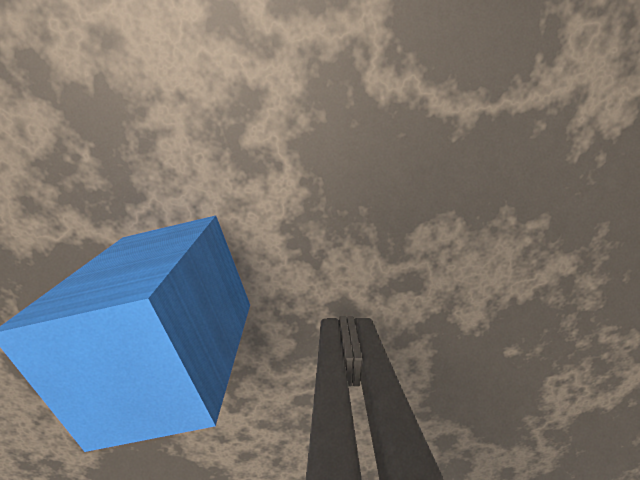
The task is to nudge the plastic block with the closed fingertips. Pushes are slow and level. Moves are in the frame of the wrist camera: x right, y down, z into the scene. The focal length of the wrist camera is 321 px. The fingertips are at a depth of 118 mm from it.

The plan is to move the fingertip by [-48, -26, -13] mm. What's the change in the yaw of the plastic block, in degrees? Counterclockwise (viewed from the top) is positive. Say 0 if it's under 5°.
20
